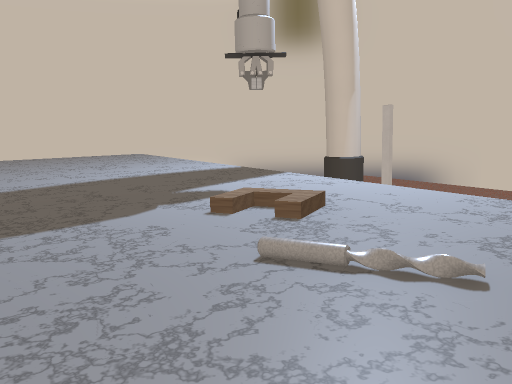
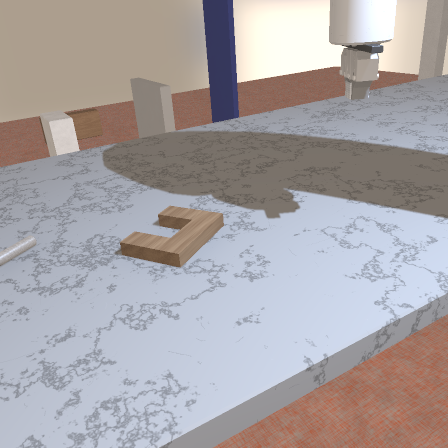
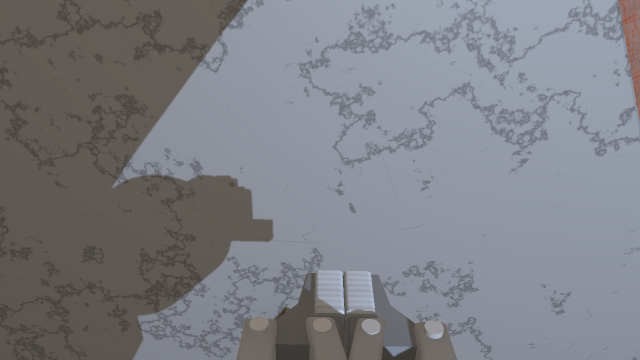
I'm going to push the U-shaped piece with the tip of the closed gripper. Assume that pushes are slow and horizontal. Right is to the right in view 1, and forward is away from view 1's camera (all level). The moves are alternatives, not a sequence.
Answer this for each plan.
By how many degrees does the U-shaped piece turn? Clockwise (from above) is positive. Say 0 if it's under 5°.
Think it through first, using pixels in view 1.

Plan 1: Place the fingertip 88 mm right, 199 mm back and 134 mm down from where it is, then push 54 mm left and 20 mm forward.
Center of mass: (271, 200)
Path: (342, 197) to (290, 195)
Looking along the push, its line passes 23 mm right of the center of mass.
Pushing on the right turns it counterclockwise.
Answer: -24

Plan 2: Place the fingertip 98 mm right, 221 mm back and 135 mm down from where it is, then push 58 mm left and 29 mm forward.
Center of mass: (271, 200)
Path: (357, 200) to (296, 197)
Looking along the push, its line passes 16 mm right of the center of mass.
Pushing on the right turns it counterclockwise.
Answer: -14

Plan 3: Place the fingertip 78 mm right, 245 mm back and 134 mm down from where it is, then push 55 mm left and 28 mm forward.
Center of mass: (271, 200)
Path: (341, 204) to (282, 201)
Looking along the push, its line passes 14 mm left of the center of mass.
Pushing on the left turns it clockwise.
Answer: 13

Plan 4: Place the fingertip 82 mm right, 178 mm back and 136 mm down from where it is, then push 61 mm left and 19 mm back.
Center of mass: (271, 200)
Path: (333, 196) to (280, 200)
Looking along the push, its line passes 4 mm left of the center of mass.
The fingertip meets that side 46° from head-on, so it slides along it, and the force ends up left of the center of mass.
That turns it clockwise.
Answer: 24

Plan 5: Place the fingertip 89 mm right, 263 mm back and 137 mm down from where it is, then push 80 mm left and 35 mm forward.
Center of mass: (271, 200)
Path: (358, 211) to (268, 207)
Looking along the push, its line passes 32 mm left of the center of mass.
Pushing on the left turns it clockwise.
Answer: 30
